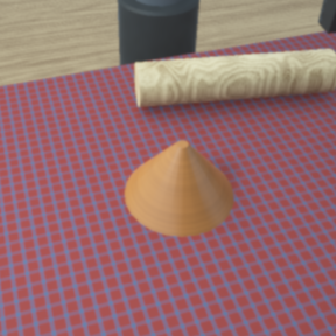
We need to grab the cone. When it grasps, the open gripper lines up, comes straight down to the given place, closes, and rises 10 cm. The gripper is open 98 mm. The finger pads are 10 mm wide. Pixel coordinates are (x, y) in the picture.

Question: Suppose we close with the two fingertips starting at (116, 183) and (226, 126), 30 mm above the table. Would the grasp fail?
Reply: Yes
